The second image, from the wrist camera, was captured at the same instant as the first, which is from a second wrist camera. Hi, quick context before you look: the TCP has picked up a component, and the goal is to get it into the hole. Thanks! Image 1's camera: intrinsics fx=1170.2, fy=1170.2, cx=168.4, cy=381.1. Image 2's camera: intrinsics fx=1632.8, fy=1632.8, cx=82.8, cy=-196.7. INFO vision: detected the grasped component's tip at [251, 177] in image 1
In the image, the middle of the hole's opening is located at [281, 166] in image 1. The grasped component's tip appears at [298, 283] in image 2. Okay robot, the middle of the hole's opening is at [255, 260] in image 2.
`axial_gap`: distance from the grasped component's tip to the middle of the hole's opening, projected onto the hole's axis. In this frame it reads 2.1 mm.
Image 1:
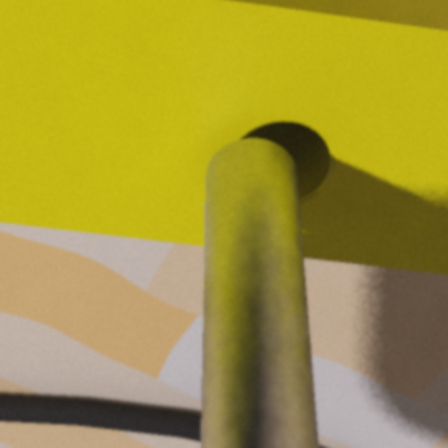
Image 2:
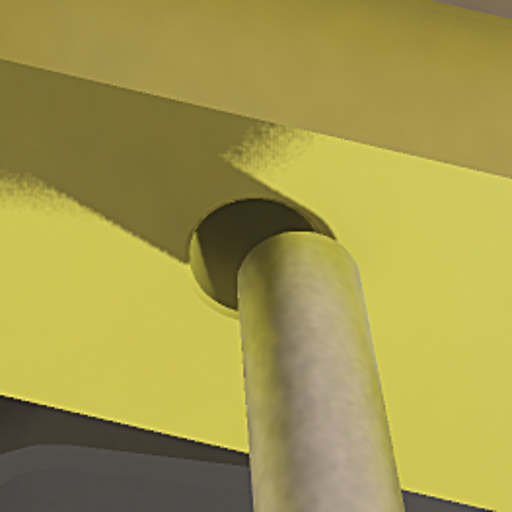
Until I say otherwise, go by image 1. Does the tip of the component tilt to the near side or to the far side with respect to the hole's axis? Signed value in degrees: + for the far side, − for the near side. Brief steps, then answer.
Tip at [251, 177]
30 mm back along its center line: [258, 403]
If it were straight, that would be at [270, 413]
The difference has a component of 10.7 px to the near side
At about 8.75 px/mm, that's 10.7 / 8.75 = 1.2 mm
Its rear end leans asin(1.2 / 30) = 2° that way, so its tip points to the far side
So: 2
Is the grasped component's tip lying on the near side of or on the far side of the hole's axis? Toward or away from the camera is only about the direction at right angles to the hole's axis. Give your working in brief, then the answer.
Image 1: tip at [251, 177], hole at [281, 166]
Image 2: tip at [298, 283], hole at [255, 260]
Let g be the gap along the axis, d the offset away from image 1's camera, and s the offset to the right in image 1
s ≈ -3.0 mm
In image 1 it looks 0.7 mm out along the axis: 0.59 g + 0.8 d + 0.02 s = 0.7
In image 2 it looks 1.7 mm out along the axis: 0.55 g - 0.84 d = 1.7
Solving: g = 2.1 mm, d = -0.6 mm
So: near side
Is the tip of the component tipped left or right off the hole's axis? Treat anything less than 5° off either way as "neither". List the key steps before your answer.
Tip at [251, 177]
30 mm back along its center line: [258, 403]
If it were straight, that would be at [270, 413]
The difference has a component of 10.7 px left
At about 13.1 px/mm, that's 10.7 / 13.1 = 0.8 mm
Its rear end leans asin(0.8 / 30) = 2° that way, so its tip points right
So: neither
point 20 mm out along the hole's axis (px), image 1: [297, 308]
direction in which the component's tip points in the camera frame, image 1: [0.03, -0.70, 0.71]
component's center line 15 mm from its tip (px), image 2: [318, 433]
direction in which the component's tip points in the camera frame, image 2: [0.04, -0.34, 0.94]
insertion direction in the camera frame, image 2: [0.07, -0.30, 0.95]
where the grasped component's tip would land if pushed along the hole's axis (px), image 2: [297, 266]
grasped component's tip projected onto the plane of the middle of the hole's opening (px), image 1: [250, 164]
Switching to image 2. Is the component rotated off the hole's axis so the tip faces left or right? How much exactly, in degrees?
1° left
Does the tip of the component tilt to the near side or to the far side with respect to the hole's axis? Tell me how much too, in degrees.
2° to the near side
